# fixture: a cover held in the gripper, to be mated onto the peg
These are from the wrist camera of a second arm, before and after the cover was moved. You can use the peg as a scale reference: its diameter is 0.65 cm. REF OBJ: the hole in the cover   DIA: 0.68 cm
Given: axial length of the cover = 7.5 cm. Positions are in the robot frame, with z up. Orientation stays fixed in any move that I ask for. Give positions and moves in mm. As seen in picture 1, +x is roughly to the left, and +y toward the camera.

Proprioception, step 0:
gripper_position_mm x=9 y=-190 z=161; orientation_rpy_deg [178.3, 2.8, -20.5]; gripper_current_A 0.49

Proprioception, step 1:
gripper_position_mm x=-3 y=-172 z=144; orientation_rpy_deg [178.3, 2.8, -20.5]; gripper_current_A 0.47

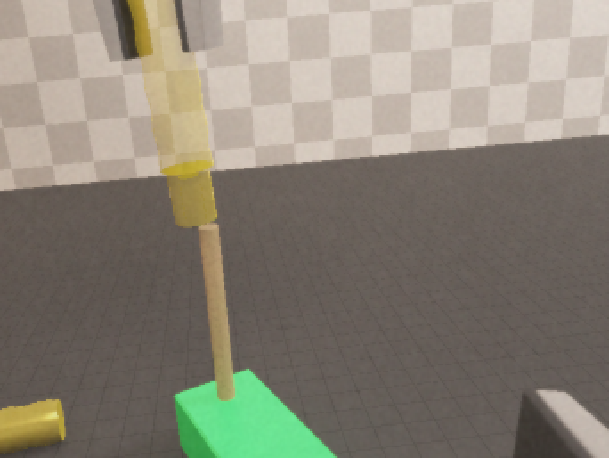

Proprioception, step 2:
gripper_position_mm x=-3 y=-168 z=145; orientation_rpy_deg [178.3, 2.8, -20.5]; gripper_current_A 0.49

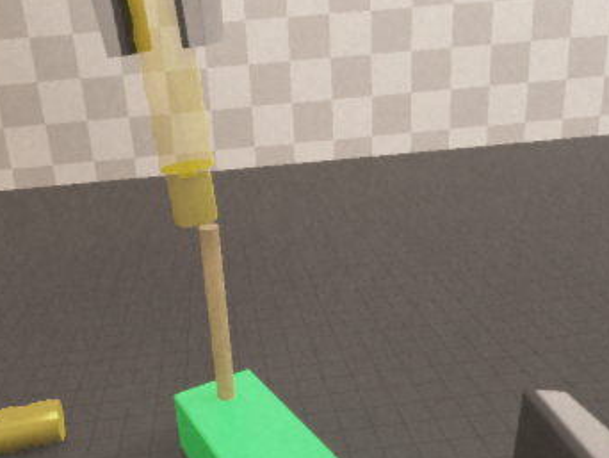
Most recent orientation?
[178.3, 2.8, -20.5]
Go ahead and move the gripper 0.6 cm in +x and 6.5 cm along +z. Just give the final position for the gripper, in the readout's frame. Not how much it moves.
x=3 y=-168 z=210
